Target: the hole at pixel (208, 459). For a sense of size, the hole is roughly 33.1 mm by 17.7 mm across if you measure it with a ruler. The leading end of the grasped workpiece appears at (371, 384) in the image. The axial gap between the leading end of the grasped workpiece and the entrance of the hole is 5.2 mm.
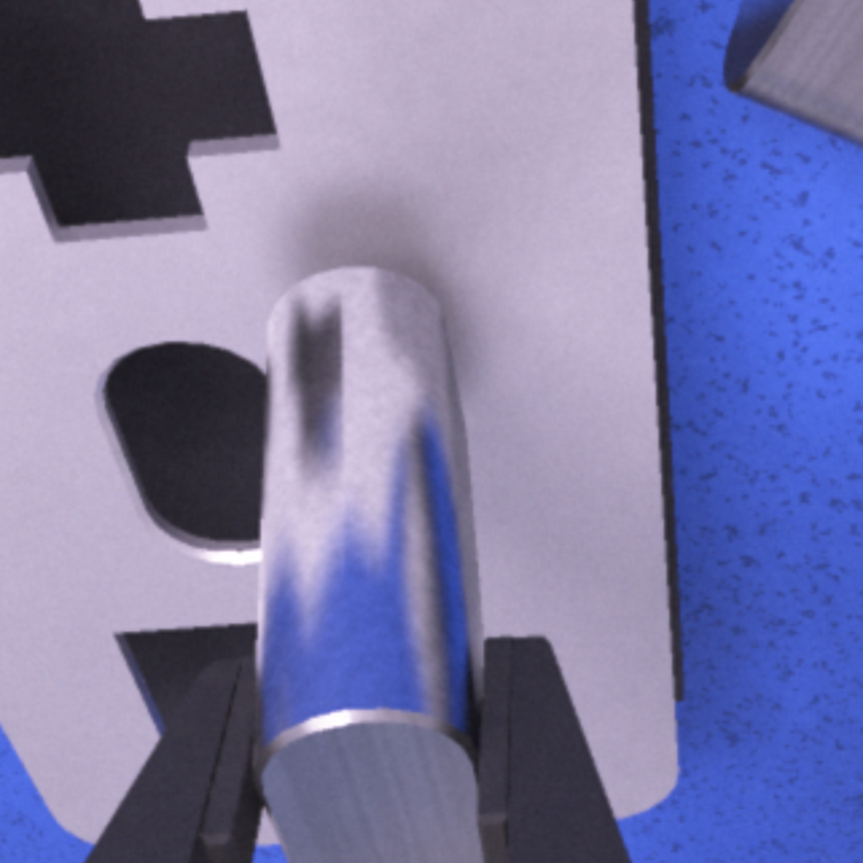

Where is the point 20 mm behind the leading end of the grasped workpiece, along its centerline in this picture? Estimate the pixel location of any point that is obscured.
(376, 552)

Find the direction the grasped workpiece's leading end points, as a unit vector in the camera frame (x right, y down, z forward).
[-0.10, -0.69, 0.72]

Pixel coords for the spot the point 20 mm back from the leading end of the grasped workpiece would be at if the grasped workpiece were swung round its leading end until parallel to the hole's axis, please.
(359, 551)

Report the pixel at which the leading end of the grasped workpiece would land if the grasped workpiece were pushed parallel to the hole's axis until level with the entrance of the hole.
(373, 346)

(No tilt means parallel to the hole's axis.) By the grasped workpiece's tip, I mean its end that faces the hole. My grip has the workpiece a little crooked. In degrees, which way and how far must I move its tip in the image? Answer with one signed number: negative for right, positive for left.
-4.2°

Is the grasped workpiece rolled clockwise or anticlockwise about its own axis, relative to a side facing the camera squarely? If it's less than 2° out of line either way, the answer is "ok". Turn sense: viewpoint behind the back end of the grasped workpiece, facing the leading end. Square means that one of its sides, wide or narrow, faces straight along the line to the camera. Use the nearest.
Anticlockwise

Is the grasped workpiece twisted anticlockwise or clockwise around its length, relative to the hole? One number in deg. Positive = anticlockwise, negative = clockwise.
0.4

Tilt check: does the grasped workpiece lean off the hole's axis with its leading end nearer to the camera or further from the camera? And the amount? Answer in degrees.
0.0°

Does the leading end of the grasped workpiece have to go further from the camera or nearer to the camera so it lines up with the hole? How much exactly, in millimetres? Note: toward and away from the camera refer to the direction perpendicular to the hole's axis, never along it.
19 mm further

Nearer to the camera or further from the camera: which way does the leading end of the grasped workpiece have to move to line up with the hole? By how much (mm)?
19 mm further
